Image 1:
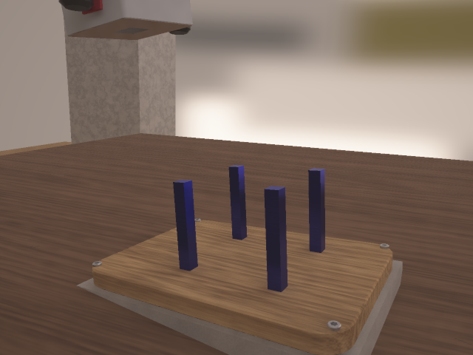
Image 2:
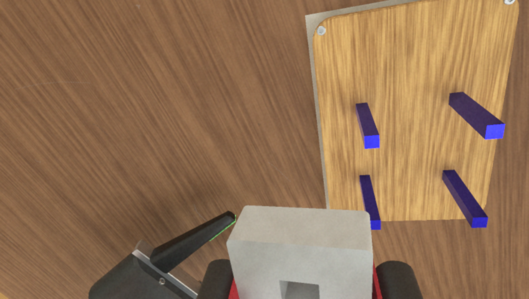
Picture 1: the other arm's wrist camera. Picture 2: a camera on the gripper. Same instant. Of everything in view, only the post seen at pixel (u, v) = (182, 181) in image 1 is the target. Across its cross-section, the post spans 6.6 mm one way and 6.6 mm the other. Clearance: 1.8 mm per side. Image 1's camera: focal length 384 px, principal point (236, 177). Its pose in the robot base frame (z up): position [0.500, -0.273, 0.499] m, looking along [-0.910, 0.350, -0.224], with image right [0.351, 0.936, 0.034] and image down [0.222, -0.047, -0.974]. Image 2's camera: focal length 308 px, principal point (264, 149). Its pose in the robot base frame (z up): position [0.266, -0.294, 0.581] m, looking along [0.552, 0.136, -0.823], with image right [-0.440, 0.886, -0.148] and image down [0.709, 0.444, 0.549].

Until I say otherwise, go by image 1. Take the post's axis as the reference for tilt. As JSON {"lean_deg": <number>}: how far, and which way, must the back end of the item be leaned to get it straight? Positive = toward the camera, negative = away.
{"lean_deg": -2}
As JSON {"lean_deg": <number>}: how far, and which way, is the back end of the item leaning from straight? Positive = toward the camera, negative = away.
{"lean_deg": 2}
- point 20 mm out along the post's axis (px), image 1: (179, 140)
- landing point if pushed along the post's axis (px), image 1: (146, 193)
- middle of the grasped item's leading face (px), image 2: (306, 254)
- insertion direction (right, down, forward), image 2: [0.17, -0.47, 0.87]
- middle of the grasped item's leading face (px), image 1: (131, 30)
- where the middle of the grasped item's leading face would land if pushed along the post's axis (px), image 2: (313, 152)
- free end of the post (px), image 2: (371, 142)
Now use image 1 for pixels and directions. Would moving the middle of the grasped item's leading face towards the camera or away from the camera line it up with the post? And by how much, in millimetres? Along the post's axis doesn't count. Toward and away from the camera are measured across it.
away, 22.0 mm
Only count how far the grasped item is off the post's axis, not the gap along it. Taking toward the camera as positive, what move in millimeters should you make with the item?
-22.0 mm
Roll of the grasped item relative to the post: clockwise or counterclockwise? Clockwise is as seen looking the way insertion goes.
clockwise
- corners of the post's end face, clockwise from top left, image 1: (172, 181), (181, 179), (192, 180), (183, 182)
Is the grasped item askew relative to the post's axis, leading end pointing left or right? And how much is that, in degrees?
right, 4°
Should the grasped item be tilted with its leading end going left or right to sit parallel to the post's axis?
left
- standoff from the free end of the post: 65.6 mm
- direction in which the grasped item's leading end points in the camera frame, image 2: [0.24, -0.44, 0.86]
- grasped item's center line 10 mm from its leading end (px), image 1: (127, 3)
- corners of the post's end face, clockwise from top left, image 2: (364, 136), (379, 135), (379, 147), (364, 148)
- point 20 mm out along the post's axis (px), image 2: (378, 163)
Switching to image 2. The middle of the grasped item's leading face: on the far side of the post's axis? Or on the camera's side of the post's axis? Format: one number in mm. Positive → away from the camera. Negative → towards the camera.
2.1
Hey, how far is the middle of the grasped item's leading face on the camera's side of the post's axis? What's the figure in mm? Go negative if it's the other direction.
-2.1
